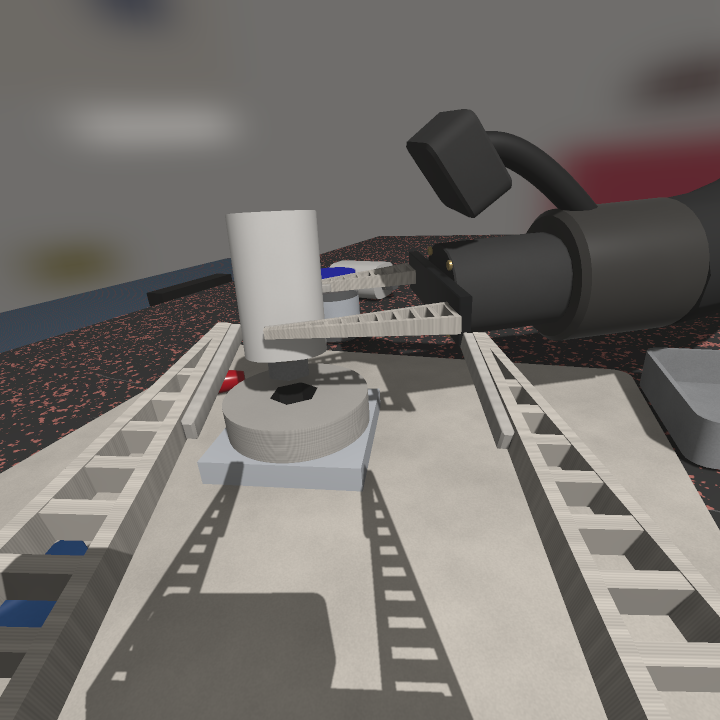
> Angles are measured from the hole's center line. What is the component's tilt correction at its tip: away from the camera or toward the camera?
The tip needs 4° away from the camera.
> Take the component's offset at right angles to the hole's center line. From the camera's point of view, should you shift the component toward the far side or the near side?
The near side
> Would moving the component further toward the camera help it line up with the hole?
Yes
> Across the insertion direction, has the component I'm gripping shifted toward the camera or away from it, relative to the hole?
It has shifted away from the camera.
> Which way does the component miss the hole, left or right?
left
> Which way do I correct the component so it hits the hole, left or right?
right
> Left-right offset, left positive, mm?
0.9 mm
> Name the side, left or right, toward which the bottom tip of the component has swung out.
left
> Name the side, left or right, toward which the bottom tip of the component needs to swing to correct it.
right
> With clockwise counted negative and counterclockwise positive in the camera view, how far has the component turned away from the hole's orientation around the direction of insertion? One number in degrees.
+17°
